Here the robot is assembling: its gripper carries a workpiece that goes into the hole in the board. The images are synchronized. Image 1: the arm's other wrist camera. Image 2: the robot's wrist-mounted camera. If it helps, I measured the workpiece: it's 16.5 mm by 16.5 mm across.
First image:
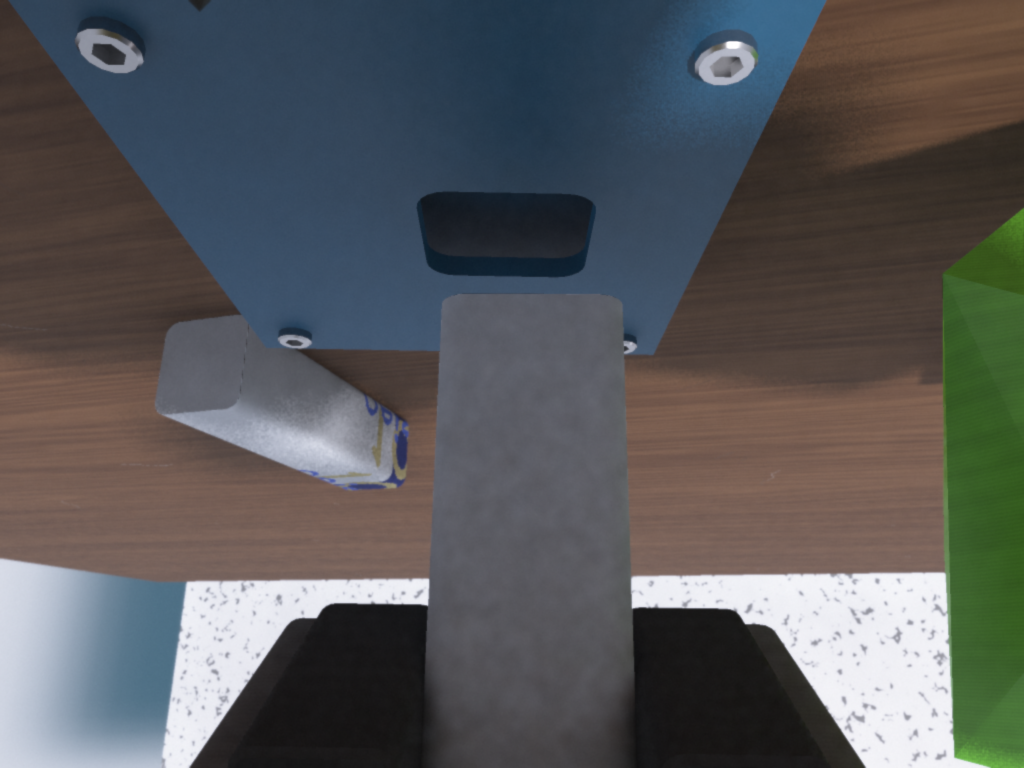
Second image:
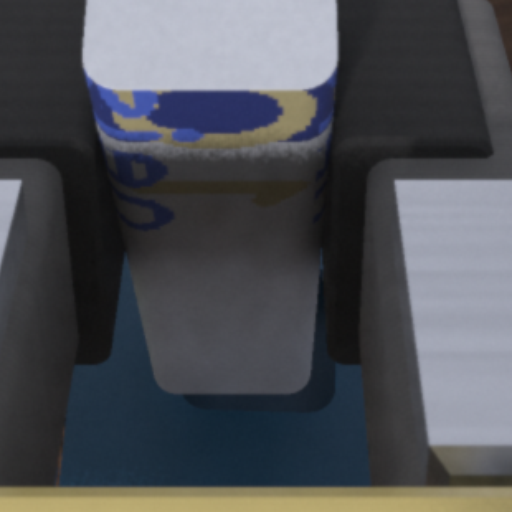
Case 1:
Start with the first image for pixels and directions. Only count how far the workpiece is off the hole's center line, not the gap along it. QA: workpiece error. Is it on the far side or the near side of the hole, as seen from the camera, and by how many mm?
Near side, 2.3 mm
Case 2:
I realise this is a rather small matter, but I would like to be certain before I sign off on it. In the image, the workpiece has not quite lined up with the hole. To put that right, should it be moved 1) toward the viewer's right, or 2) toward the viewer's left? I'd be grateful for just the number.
2
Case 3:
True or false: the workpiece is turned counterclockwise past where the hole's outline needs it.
True
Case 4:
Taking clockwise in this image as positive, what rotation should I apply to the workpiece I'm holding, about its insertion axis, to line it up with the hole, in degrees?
+2°
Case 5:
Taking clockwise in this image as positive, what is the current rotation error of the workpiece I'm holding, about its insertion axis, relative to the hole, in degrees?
-2°
